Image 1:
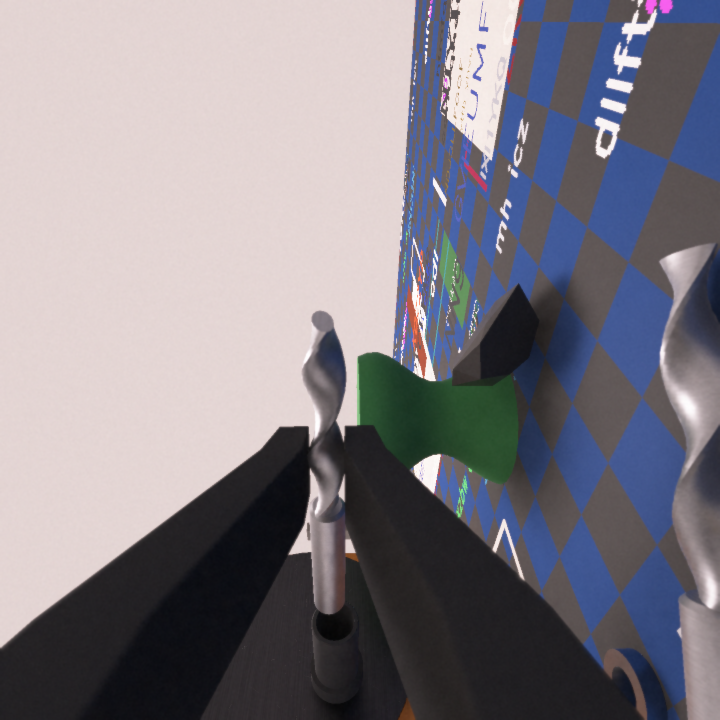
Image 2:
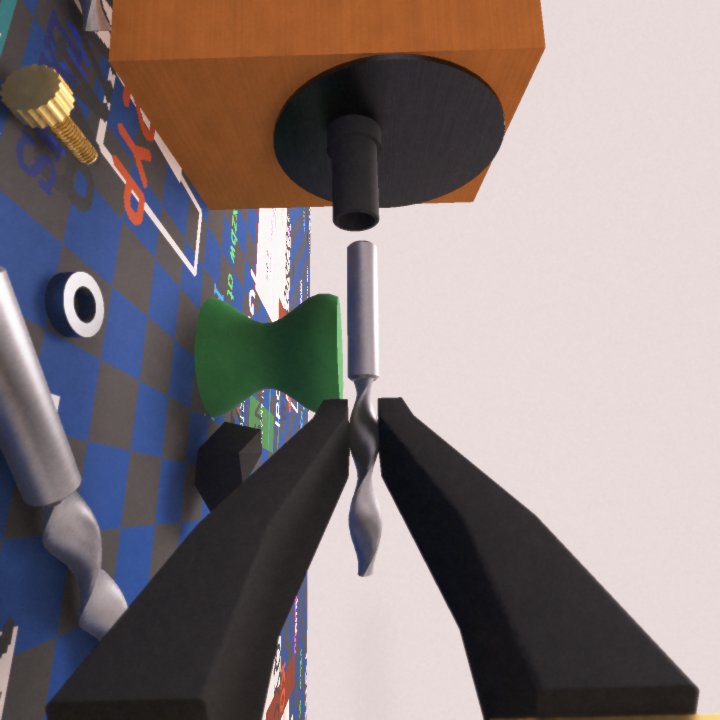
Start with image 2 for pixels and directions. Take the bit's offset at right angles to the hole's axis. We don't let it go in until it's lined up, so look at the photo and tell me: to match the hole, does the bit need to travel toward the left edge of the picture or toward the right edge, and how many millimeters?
Toward the left edge, 2.0 mm
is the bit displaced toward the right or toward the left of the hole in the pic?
toward the right
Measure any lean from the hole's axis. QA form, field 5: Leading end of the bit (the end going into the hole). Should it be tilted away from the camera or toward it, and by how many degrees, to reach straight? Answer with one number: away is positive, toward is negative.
-3.0°
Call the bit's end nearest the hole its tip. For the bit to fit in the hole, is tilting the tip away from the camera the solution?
No
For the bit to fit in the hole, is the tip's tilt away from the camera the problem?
Yes
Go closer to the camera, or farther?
Closer.
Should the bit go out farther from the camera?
No
